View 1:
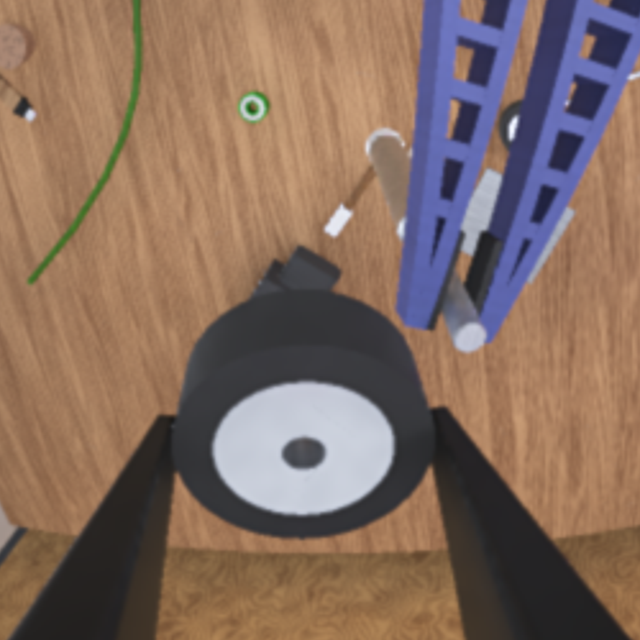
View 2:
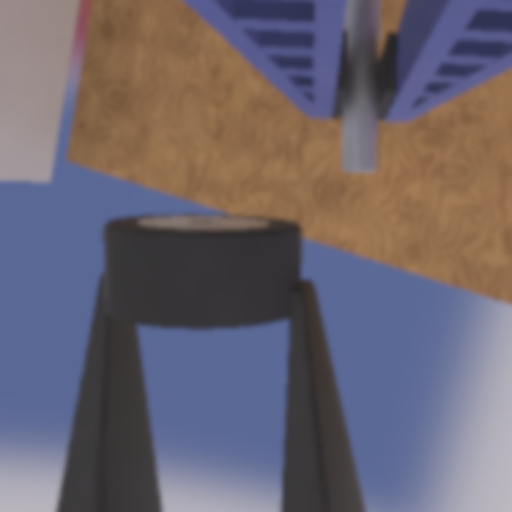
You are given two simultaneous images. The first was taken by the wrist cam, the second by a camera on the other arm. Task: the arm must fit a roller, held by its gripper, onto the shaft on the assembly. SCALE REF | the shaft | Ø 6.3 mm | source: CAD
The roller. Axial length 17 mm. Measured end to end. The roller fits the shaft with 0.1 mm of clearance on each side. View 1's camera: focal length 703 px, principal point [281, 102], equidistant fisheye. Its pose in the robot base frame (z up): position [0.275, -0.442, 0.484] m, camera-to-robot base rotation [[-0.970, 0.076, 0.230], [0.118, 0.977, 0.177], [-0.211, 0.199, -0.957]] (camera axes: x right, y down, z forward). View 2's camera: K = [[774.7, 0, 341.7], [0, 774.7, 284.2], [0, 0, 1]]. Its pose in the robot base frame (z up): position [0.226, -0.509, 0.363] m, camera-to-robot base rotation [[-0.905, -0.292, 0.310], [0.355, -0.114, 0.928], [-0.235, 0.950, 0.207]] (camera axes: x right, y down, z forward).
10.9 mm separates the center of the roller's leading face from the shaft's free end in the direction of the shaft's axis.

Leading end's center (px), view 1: [301, 387]
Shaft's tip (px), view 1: [470, 339]
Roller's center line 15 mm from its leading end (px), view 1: [303, 445]
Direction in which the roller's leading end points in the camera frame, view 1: [0.00, -0.21, 0.98]
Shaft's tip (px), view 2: [358, 171]
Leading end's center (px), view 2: [204, 222]
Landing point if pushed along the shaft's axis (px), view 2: [203, 165]
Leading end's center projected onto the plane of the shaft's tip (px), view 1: [299, 350]

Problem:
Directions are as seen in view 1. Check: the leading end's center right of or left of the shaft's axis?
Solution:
Left

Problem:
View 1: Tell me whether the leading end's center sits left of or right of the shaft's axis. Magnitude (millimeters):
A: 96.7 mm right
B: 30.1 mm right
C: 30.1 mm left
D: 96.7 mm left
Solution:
C

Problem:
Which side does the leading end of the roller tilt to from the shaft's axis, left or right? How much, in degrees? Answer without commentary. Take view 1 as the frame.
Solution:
0 degrees
